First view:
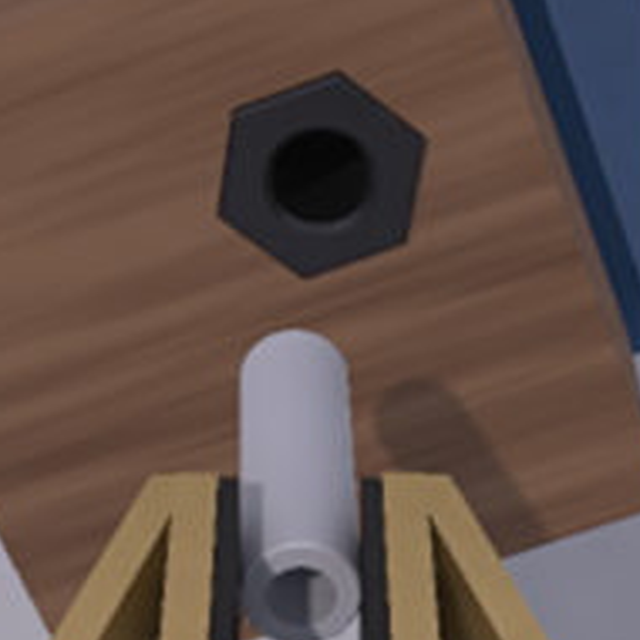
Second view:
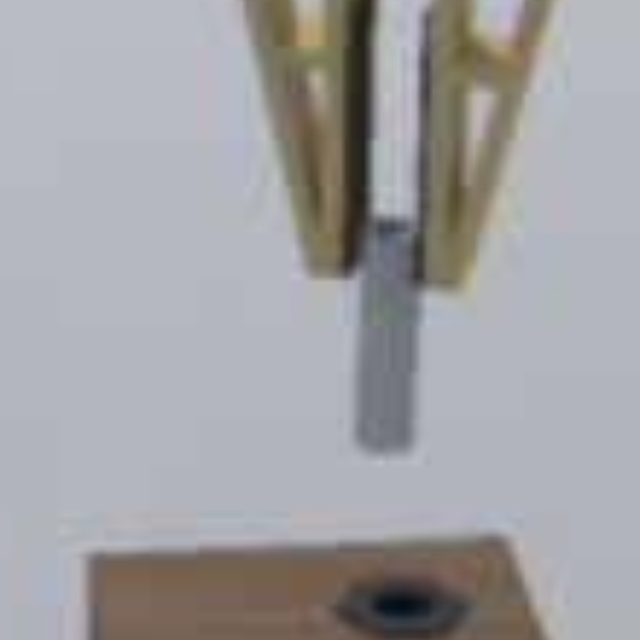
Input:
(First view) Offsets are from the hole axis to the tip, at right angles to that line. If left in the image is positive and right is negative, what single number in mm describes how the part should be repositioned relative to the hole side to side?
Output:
-2 mm

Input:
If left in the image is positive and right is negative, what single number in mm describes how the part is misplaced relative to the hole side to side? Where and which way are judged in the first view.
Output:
+2 mm

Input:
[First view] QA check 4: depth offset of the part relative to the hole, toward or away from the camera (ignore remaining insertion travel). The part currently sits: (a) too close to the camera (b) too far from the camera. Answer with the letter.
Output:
b

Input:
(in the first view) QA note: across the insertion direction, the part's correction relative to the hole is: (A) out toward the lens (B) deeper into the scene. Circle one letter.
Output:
A

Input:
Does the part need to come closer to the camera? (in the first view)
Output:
Yes.
